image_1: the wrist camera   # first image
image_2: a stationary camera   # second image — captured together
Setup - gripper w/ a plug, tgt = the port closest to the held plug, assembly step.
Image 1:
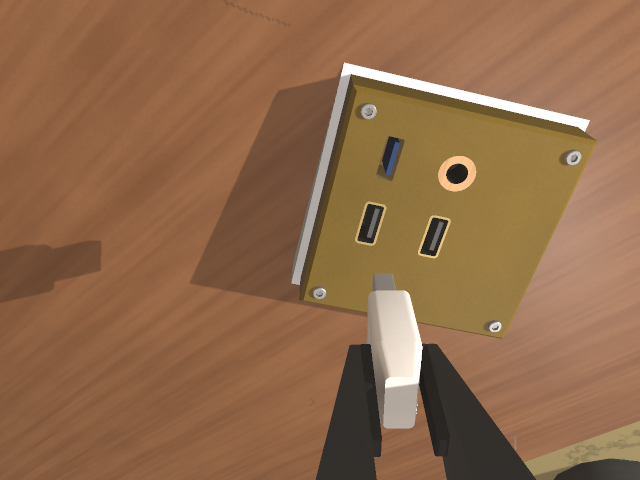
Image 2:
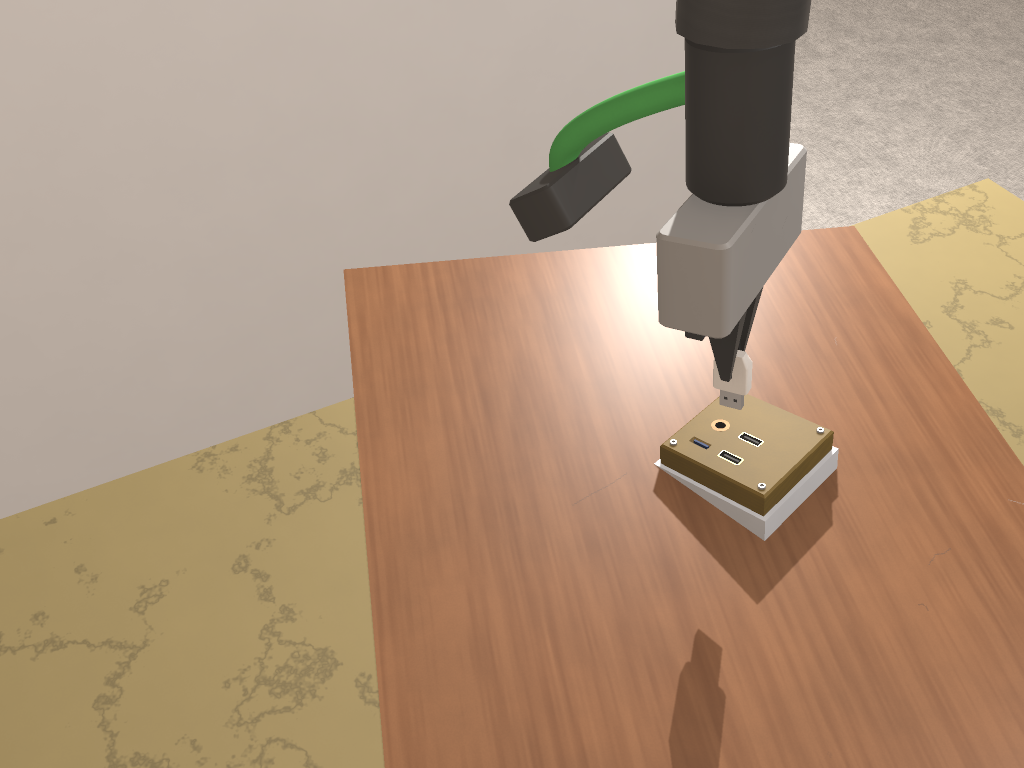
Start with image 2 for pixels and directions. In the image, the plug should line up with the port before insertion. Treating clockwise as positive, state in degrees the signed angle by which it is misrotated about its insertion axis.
-14°
